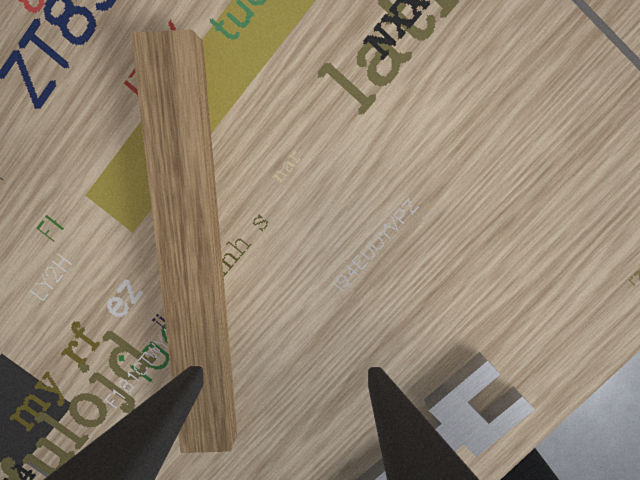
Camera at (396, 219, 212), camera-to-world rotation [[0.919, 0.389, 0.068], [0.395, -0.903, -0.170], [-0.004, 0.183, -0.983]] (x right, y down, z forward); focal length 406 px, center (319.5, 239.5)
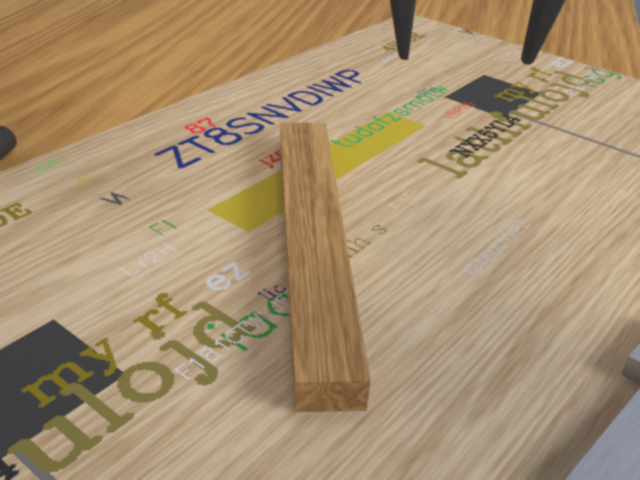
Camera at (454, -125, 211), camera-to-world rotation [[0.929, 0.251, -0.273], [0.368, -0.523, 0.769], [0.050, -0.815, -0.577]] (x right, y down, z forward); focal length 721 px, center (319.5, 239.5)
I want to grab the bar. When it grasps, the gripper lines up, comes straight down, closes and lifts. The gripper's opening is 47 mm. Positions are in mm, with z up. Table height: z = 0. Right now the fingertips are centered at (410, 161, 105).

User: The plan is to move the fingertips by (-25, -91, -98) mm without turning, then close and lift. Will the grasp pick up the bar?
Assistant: Yes.
